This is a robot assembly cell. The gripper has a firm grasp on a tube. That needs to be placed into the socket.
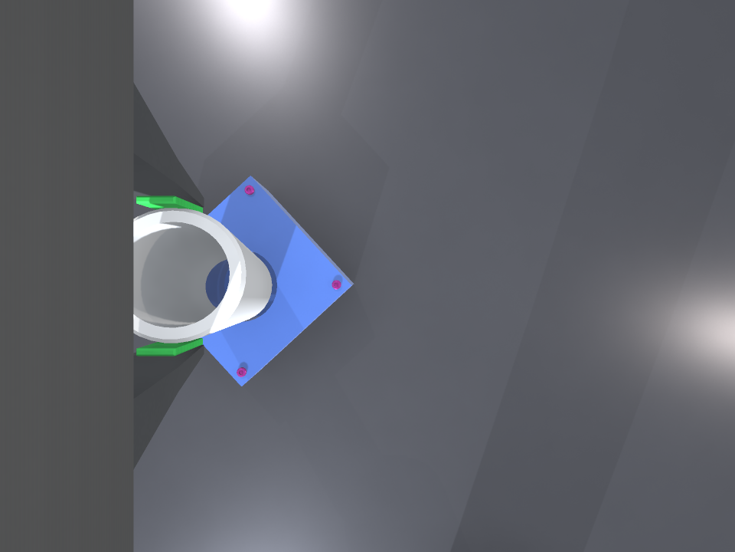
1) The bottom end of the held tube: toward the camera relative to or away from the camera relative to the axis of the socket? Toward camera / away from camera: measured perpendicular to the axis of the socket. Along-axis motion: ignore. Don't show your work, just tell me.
away
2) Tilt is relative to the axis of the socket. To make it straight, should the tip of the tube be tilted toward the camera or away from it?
The tip should be tilted 11° toward the camera.
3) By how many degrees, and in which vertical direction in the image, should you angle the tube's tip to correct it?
3° up
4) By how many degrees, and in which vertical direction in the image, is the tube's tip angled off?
3° down
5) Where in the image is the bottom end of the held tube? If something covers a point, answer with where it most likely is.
(235, 285)
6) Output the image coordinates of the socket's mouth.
(240, 285)
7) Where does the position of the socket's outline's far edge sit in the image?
(205, 288)
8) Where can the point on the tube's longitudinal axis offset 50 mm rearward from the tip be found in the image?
(210, 281)
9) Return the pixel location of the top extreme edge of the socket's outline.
(238, 249)
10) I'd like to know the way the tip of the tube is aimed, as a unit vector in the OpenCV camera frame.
[-0.18, 0.06, 0.98]
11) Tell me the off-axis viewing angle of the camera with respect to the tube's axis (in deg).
10°
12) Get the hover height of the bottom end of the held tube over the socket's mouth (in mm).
4.5 mm
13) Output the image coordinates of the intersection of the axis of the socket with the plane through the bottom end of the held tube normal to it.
(237, 285)
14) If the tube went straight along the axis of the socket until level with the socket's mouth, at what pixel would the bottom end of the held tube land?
(238, 285)
